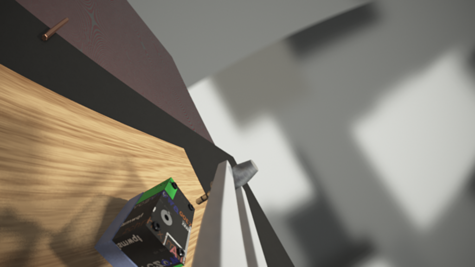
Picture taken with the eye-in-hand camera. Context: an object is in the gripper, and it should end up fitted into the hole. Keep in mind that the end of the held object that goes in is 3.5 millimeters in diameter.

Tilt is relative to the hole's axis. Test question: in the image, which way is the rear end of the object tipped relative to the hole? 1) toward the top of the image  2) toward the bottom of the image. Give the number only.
1
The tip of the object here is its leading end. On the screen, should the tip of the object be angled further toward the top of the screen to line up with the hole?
Yes
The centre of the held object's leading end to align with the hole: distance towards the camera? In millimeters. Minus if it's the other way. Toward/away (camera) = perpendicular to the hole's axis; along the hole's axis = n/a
1
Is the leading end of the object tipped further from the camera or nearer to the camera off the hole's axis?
Further
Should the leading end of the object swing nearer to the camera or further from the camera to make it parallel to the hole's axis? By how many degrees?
9 degrees nearer
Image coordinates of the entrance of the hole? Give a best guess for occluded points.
(166, 217)
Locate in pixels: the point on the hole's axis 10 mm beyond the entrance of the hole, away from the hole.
(180, 211)
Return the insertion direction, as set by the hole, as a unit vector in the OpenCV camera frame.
[-0.87, 0.50, 0.03]
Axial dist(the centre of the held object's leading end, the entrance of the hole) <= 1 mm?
No
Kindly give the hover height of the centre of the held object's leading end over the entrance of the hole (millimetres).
22
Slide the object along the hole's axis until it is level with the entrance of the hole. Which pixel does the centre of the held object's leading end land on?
(166, 217)
